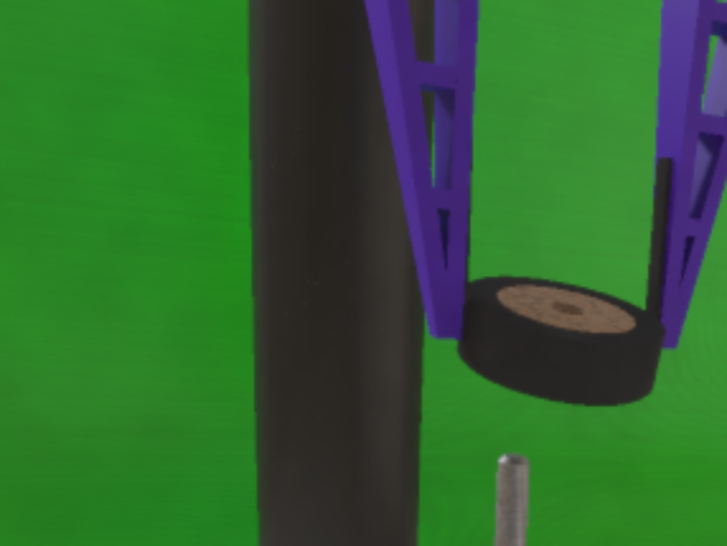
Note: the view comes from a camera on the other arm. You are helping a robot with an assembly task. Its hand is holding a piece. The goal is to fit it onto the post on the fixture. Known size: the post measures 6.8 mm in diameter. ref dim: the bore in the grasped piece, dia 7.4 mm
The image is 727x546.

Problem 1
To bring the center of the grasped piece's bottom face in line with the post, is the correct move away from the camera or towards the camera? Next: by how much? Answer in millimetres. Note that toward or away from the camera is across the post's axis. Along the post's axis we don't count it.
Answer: Hard to tell from this view: probably between 12.0 mm away and 23.0 mm away. I'd look again from closer, or from another side.
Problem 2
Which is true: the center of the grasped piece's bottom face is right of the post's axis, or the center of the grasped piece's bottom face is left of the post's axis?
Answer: right
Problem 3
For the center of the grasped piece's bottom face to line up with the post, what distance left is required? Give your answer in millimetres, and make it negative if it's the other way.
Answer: 7.8
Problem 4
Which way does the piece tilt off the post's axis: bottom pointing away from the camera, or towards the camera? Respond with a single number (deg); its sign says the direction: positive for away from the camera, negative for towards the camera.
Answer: 11.0
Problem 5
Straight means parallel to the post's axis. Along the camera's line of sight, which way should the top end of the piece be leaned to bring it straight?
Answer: Away from the camera
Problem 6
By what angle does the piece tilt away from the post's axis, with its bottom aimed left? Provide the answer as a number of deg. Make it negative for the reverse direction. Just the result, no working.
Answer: 6.2
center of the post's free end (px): (514, 455)
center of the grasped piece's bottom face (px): (556, 369)
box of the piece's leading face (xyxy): [456, 334, 652, 408]
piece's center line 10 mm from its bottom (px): (565, 320)
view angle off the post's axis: 77.8°
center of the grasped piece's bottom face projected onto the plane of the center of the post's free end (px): (551, 474)
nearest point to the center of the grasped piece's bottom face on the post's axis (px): (518, 356)
